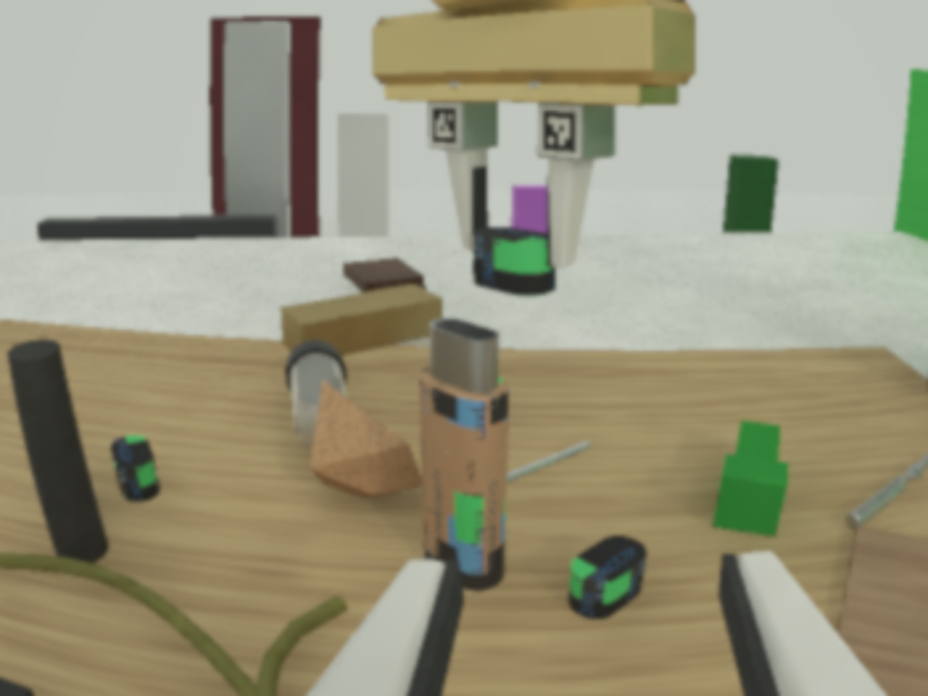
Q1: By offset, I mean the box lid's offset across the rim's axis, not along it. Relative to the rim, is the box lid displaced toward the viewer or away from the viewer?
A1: Away from the viewer

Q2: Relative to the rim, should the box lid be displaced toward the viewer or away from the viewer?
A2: Toward the viewer

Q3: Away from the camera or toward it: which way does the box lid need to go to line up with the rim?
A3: toward

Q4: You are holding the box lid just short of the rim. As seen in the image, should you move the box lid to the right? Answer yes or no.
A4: No

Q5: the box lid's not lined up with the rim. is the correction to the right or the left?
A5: to the left
